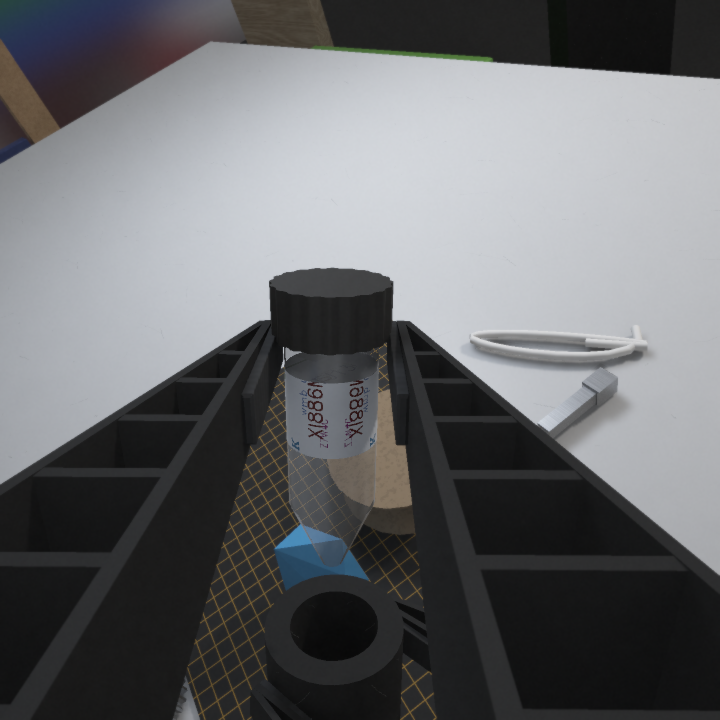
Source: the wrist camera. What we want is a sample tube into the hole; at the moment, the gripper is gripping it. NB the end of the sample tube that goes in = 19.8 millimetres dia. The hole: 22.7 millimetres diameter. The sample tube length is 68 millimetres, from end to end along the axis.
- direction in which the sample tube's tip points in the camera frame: [-0.01, 0.93, 0.36]
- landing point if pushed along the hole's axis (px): (333, 630)
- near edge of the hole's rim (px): (334, 660)
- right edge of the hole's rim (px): (377, 622)
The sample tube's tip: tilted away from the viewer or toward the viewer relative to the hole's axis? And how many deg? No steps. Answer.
toward, 1 degree
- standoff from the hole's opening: 22.3 mm
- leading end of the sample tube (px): (332, 559)
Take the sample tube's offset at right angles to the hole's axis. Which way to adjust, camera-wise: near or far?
Far.
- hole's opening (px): (334, 623)
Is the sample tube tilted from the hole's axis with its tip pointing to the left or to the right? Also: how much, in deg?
left, 1 degree
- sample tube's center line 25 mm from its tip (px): (332, 469)
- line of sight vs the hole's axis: 44 degrees
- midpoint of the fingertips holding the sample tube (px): (334, 340)
